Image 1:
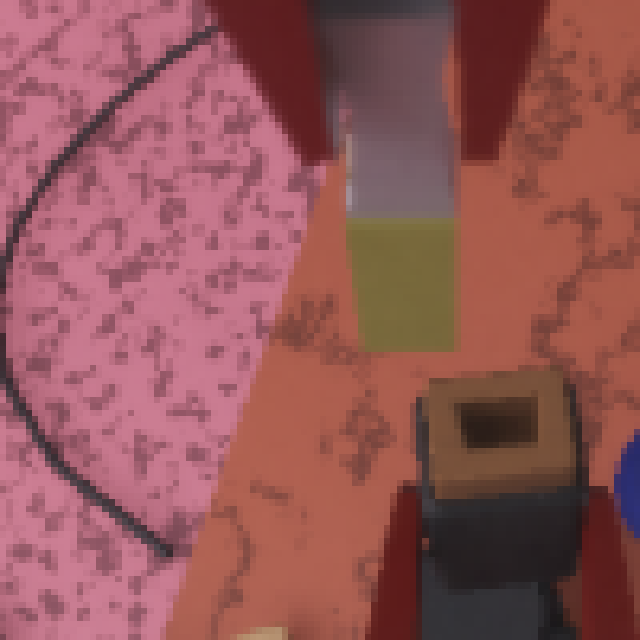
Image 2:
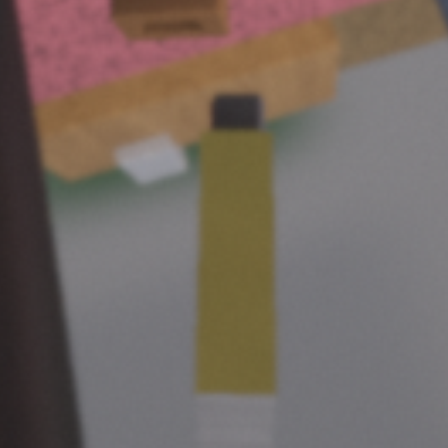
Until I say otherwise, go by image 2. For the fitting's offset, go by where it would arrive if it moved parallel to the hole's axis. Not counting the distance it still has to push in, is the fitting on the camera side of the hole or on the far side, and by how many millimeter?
On the far side, 6 mm.

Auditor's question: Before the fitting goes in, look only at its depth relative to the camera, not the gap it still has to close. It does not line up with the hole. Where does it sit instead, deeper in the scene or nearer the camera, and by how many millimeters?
Deeper in the scene, 6 mm

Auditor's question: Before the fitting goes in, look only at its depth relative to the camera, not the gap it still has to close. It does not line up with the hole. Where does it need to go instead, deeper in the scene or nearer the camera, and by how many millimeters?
Nearer the camera, 6 mm

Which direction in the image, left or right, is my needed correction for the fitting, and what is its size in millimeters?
Left, 9 mm

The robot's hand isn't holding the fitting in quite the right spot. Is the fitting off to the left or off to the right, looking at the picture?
It's off to the right.

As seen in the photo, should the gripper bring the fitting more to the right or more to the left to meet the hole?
It should bring it more to the left.

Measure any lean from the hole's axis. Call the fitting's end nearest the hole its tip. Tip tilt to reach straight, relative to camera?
2° toward the camera.

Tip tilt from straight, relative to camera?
2° away from the camera.

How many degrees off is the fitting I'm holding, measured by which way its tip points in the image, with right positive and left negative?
2°
